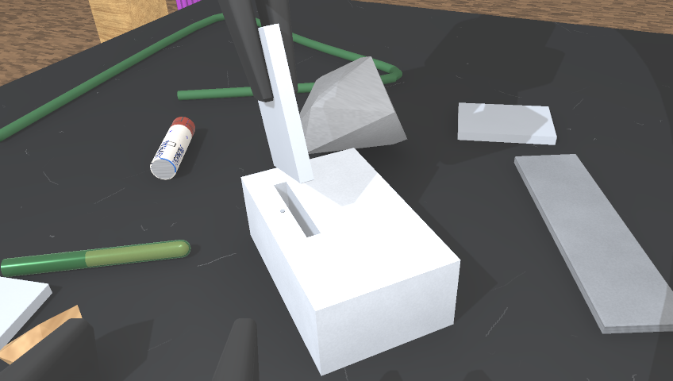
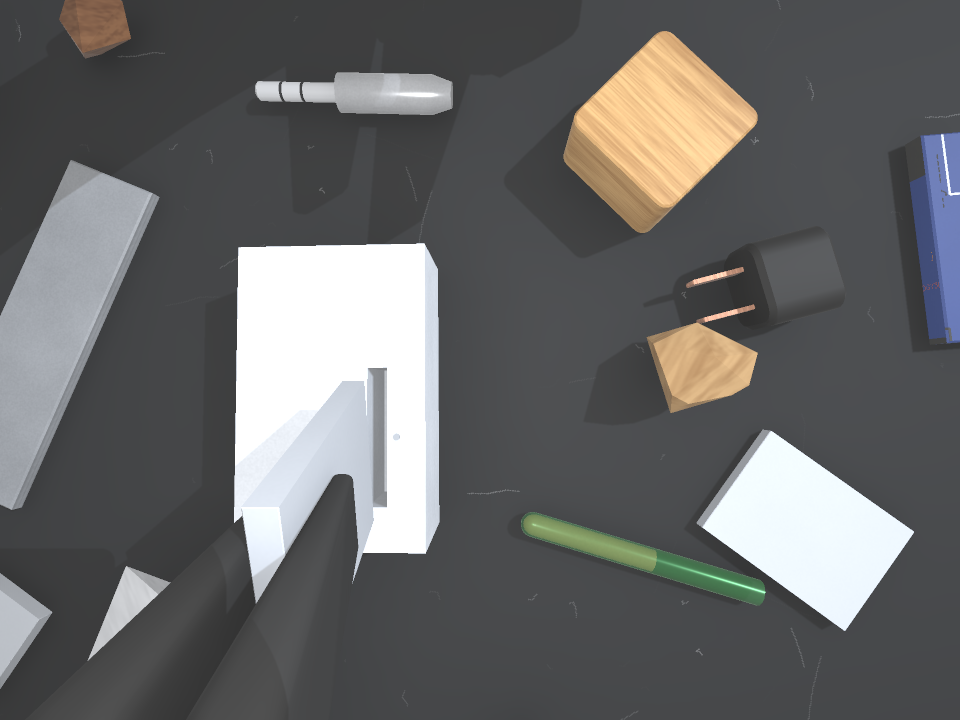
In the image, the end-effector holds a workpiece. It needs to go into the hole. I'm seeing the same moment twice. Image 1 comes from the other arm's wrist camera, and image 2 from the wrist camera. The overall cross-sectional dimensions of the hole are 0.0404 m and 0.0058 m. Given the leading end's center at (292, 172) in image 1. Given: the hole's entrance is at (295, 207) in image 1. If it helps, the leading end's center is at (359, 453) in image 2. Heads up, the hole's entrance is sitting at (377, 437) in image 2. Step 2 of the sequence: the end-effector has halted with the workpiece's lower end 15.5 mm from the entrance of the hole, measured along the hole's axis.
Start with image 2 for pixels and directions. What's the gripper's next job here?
Swing the workpiece's back end 20° up in the image, pivoting on its leading end. Move the workpiece 1.0 mm right and 2.7 mm up in the image. Then guide it straight in.
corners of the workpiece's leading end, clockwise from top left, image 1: (274, 165), (285, 162), (314, 179), (300, 184)
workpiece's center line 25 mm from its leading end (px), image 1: (278, 111)
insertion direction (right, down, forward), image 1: [0.04, 0.82, 0.57]
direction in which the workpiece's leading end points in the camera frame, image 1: [0.20, 0.93, 0.29]
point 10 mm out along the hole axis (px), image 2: (368, 440)
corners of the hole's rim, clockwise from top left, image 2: (367, 367), (387, 367), (387, 507), (366, 507)
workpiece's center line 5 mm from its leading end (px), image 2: (354, 462)
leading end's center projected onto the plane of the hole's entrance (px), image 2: (373, 446)
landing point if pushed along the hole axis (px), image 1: (295, 203)
